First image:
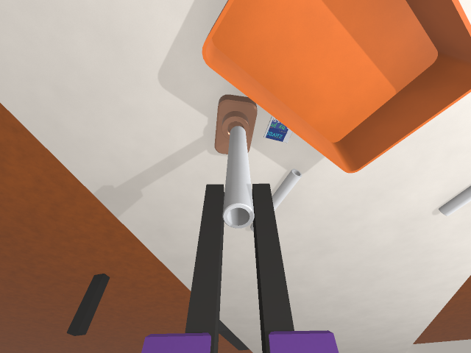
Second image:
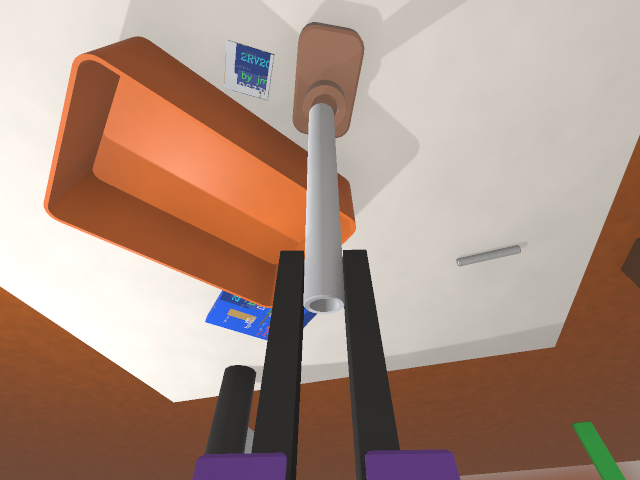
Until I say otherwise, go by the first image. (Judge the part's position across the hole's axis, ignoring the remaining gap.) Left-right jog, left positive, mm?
2.2 mm
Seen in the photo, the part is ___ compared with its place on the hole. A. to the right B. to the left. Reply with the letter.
A
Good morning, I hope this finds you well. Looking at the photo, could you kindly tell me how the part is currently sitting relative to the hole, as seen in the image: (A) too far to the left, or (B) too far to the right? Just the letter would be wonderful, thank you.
B
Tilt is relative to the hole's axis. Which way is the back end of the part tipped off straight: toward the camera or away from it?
The back end is tipped toward the camera.
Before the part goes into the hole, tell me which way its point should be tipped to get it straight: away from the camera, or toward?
Toward
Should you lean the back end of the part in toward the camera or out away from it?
away
